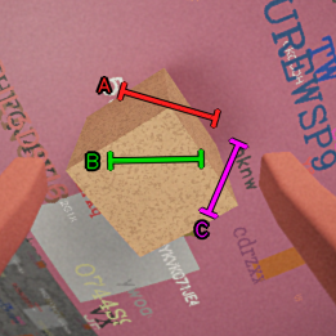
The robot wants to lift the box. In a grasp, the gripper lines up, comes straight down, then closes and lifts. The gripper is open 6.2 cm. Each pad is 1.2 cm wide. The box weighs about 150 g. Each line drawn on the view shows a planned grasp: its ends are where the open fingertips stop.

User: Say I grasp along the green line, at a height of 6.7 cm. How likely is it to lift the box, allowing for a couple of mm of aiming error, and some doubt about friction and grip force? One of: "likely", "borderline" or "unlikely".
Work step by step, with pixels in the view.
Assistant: Open fingertips: [110, 160] and [201, 158]
Way in: a finger hits the box at [208, 169].
Answer: unlikely
